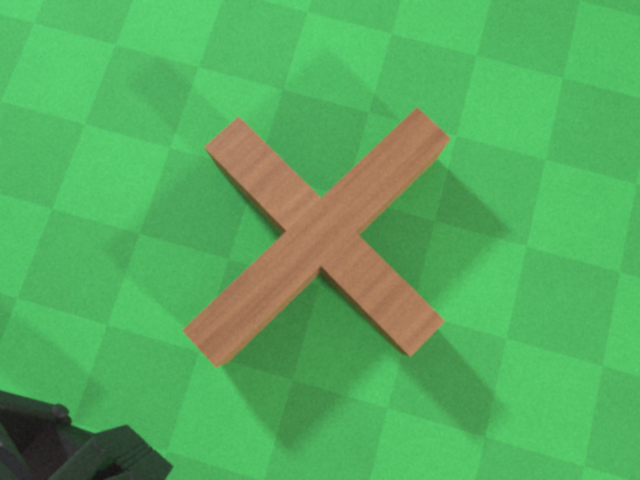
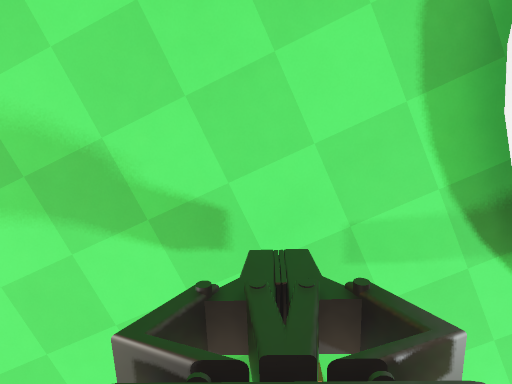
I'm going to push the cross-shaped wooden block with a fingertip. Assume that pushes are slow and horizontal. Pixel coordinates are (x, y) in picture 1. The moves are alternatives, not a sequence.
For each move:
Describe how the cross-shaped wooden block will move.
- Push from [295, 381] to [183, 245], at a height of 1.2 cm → It slides, and turns clockwise by about 45° (seen from above).
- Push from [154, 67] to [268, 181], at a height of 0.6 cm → It slides along with almost no turn.
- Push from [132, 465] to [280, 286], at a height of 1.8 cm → It slides along with almost no turn.
